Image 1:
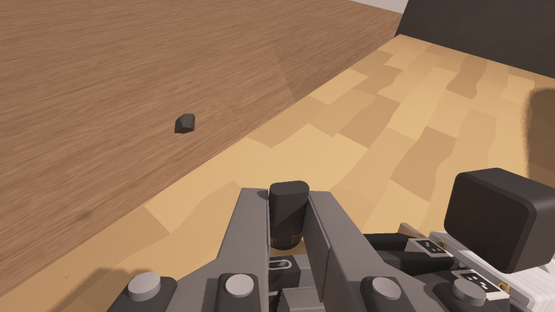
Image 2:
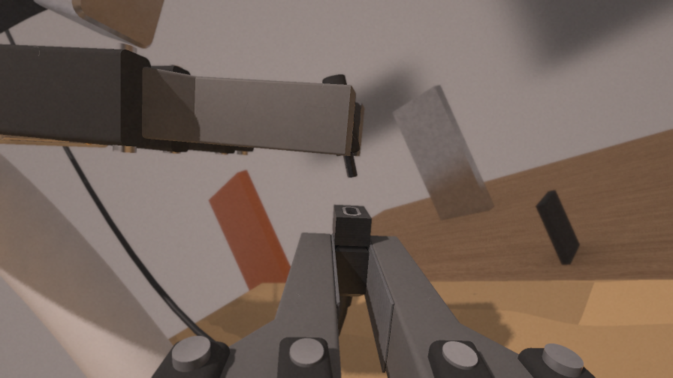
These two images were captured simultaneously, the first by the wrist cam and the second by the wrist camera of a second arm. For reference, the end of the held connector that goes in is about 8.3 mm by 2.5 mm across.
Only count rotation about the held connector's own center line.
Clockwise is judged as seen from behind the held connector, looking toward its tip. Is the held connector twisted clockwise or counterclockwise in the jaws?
counterclockwise
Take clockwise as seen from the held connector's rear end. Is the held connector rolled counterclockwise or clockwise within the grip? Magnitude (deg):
14° counterclockwise
